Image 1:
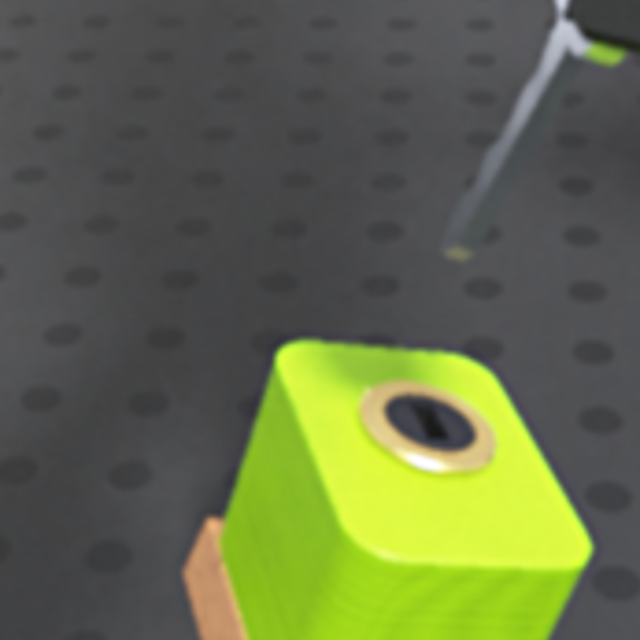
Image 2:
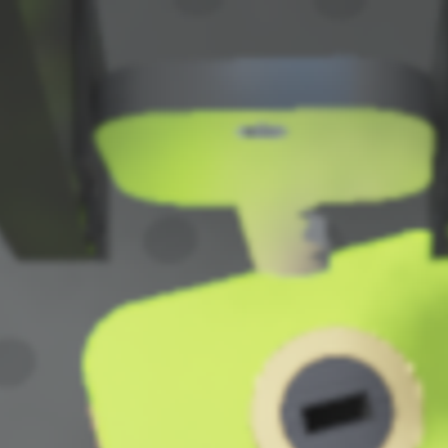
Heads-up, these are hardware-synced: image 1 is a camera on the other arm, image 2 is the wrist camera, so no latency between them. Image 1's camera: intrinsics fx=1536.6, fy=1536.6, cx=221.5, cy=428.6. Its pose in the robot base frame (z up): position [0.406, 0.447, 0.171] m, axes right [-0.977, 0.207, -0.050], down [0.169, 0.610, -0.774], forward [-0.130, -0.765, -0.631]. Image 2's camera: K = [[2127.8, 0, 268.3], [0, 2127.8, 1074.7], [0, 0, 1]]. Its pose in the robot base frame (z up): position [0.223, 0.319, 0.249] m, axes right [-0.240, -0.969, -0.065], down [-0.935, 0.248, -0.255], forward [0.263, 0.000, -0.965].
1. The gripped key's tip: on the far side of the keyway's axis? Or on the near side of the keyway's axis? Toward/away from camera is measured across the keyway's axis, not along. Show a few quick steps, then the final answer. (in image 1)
Image 1: tip at x=452, y=253, keyway at x=430, y=422
Image 2: tip at x=296, y=264, keyway at x=336, y=413
Let g be the gap along the axis, d the offset away from image 1's camera, and s the offset to the right in image 1
s ≈ -5.1 mm
In image 1 it looks 20.0 mm out along the axis: 0.85 g + 0.52 d + 0.01 s = 20.0
In image 2 it looks -6.0 mm across the axis (right is positive): 0.99 d - 0.13 s = -6.0
Solving: g = 27.7 mm, d = -6.7 mm
Answer: Near side
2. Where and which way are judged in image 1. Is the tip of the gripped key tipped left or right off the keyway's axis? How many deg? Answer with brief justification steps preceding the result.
Tip at x=452, y=253
30 mm back along its center line: x=573, y=37
If it were straight, that would be at x=541, y=20
The difference has a component of 36.1 px right
At about 9.18 px/mm, that's 36.1 / 9.18 = 3.9 mm
Its back end leans asin(3.9 / 30) = 7° that way, so its tip points left
Answer: 7° left
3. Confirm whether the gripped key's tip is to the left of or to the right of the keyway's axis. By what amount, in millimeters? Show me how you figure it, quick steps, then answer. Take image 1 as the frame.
Tip at x=452, y=253, keyway at x=430, y=422
Gap along the axis ≈ 27.7 mm
Pushed straight in, it lands at x=384, y=433
Its miss has a component of 38.8 px left
Scale that way ≈ 7.58 px/mm
Offset = 38.8 / 7.58 = 5.1 mm
Answer: 5.1 mm left
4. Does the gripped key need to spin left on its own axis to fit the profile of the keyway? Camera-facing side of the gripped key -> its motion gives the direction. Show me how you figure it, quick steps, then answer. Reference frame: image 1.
Across its tip, its midline runs from x=442, y=249 to x=462, y=256
Matched to the keyway, that would run from x=443, y=251 to x=461, y=255
So it's rolled about 14° left
Answer: No
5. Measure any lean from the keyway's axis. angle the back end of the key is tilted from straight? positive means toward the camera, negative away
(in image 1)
+2°
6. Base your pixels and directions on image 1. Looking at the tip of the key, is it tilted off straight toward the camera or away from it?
Away
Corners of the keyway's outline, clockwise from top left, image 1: x=410, y=404, x=432, y=405, x=450, y=441, x=428, y=439
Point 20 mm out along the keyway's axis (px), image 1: x=479, y=297
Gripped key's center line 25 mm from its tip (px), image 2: x=282, y=198
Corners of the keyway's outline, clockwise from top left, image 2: x=299, y=407, x=367, y=389, x=374, y=418, x=306, y=436
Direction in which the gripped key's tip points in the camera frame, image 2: [0.06, -0.15, 0.99]
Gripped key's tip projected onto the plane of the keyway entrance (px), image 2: x=291, y=351
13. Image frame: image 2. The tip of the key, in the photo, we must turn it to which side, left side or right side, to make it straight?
left
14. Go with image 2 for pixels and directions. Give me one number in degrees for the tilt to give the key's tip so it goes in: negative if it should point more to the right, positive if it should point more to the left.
+3°
